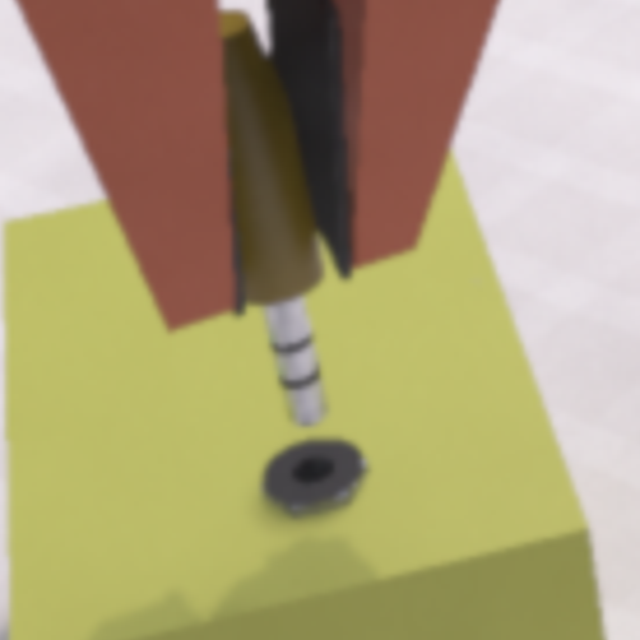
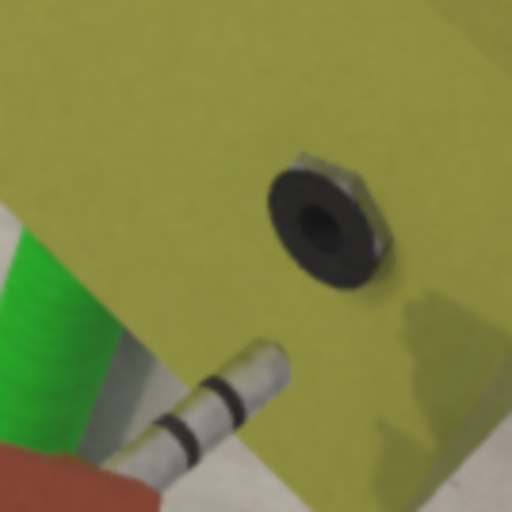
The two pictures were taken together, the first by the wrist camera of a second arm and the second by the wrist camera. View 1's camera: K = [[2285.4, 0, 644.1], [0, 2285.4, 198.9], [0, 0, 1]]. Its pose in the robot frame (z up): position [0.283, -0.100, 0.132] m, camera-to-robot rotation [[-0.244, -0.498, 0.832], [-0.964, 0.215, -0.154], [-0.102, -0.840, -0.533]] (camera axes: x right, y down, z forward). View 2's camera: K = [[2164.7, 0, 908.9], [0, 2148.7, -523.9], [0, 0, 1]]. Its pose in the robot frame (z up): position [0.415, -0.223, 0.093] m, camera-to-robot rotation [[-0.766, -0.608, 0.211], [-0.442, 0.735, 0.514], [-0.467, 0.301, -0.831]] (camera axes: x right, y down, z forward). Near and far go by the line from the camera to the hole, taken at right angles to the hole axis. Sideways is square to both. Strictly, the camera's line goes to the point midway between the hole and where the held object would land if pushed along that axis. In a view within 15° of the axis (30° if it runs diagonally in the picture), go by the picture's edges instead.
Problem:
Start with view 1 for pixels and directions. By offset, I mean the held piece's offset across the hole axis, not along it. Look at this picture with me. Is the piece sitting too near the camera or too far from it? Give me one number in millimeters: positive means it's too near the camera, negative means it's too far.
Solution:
+4.5 mm

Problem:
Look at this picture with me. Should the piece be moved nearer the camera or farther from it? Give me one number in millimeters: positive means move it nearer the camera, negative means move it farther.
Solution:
-4.5 mm

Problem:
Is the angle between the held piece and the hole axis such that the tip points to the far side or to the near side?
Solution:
near side

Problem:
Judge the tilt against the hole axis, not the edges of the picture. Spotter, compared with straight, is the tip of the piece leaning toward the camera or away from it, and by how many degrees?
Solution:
Toward the camera, 1.6°
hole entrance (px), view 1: [313, 470]
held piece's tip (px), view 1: [309, 417]
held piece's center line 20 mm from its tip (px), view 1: [261, 215]
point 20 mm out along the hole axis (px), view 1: [270, 282]
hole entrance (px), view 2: [321, 229]
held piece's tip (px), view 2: [276, 357]
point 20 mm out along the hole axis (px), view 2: [79, 434]
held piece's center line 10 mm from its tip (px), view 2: [148, 466]
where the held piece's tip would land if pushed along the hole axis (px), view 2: [374, 269]
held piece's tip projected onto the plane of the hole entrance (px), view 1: [328, 499]
